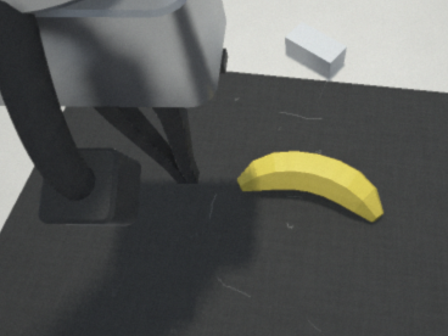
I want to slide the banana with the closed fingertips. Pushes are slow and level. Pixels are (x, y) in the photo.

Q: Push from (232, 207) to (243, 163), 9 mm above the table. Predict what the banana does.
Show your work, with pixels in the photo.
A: In the photo, it goes mostly up.
The center of mass is at (312, 178).
The push's line passes left of the center of mass.
Pushing up, left of the center of mass, turns it clockwise.
Answer: It slides, and turns clockwise by about 20° (seen from above).
